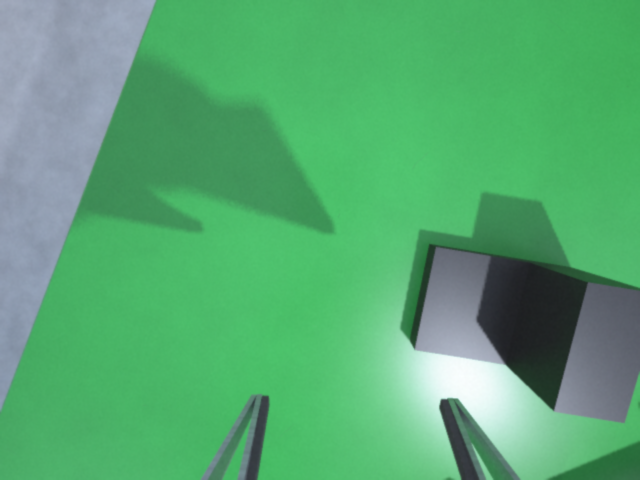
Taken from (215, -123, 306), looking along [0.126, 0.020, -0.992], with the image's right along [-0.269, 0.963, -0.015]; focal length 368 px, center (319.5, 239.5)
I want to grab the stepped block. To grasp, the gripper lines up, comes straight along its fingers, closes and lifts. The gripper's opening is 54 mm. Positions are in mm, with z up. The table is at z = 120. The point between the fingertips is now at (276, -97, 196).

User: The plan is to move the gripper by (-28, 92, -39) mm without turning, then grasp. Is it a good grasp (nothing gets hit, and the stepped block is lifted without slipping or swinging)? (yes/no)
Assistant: yes

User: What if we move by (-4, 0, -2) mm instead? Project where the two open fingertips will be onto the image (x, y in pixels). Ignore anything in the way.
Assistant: (273, 383) and (440, 386)

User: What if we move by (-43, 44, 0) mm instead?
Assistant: (442, 308) and (620, 311)

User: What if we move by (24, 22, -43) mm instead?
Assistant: (317, 407) and (439, 410)

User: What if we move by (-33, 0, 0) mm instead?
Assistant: (296, 303) and (472, 305)

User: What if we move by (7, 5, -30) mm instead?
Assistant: (288, 376) and (423, 378)

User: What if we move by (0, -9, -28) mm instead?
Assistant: (257, 353) and (394, 355)
